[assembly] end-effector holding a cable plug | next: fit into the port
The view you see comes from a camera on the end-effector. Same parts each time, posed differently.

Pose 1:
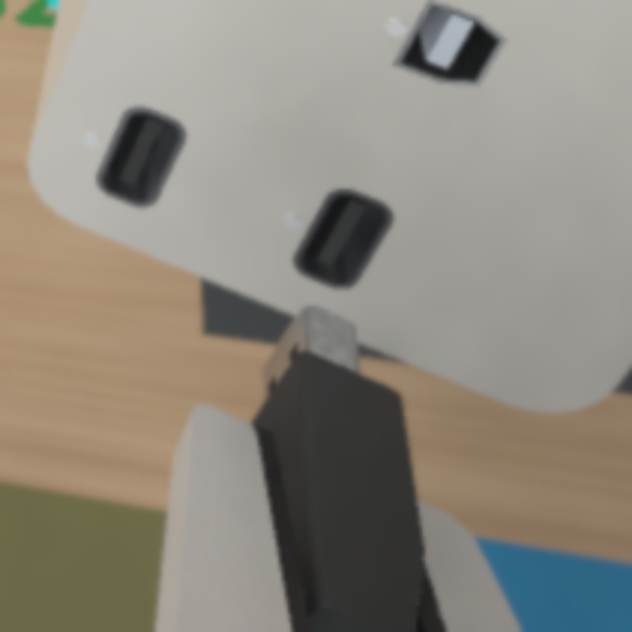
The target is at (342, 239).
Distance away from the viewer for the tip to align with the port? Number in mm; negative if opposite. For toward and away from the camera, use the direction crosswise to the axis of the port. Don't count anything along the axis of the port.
-0.5

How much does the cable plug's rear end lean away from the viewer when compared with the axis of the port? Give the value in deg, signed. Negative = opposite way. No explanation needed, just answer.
2

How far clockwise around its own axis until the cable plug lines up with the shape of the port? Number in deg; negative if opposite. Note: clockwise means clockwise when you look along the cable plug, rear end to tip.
-2

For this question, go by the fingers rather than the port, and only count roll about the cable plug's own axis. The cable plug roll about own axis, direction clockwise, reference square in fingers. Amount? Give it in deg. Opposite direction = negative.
0

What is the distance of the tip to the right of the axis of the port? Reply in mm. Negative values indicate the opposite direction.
-4.8

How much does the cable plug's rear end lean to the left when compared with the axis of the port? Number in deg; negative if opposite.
1

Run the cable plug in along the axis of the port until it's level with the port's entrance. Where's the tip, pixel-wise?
(298, 240)

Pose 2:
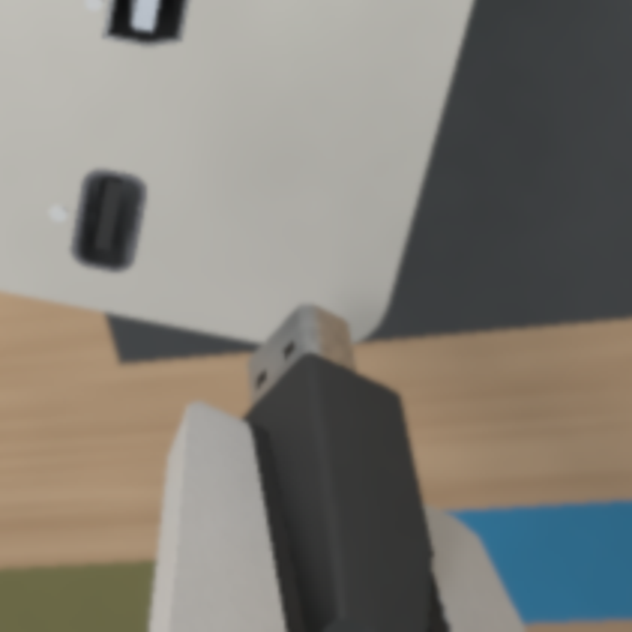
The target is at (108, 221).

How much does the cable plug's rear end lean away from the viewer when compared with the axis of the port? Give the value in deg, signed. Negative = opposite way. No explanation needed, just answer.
6

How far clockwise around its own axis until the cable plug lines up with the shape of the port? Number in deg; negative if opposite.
-18

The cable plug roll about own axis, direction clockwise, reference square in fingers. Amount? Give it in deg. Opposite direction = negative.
7

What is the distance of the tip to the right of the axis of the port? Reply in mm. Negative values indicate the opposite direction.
19.1

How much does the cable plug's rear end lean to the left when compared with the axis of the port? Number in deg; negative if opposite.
3

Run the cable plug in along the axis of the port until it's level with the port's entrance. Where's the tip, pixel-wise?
(277, 236)

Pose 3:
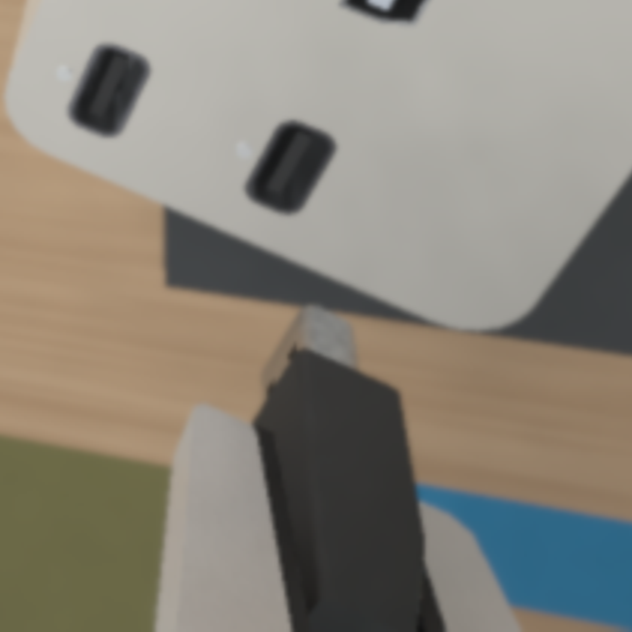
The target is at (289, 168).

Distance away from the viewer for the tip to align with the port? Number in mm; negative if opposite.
0.0

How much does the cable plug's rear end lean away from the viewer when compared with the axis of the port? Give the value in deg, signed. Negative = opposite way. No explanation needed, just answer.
0

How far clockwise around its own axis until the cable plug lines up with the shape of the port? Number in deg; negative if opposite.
0

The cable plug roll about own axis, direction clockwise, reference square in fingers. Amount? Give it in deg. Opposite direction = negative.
0

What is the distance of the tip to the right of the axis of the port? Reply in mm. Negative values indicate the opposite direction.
0.0

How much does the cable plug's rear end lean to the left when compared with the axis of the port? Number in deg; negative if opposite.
0

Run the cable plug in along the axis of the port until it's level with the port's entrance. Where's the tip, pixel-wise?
(289, 168)
